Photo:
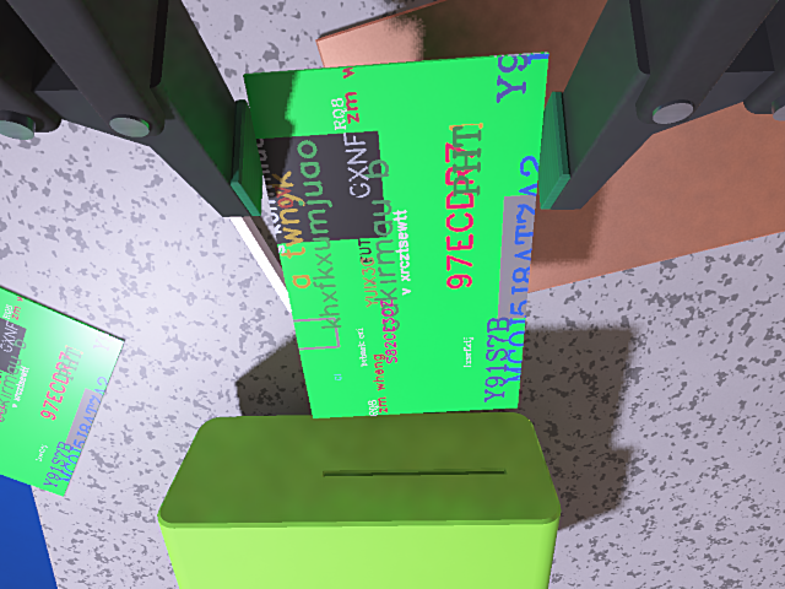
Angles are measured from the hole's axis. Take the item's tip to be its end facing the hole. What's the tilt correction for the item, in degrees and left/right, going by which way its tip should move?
2° left
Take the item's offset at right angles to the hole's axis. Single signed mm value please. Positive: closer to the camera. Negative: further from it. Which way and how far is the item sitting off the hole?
8
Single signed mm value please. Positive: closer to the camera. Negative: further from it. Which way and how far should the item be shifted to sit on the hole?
-8
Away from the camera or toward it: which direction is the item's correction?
Away from the camera.
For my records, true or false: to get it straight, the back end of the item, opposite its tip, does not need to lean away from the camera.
False
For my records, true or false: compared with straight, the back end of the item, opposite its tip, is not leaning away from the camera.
True
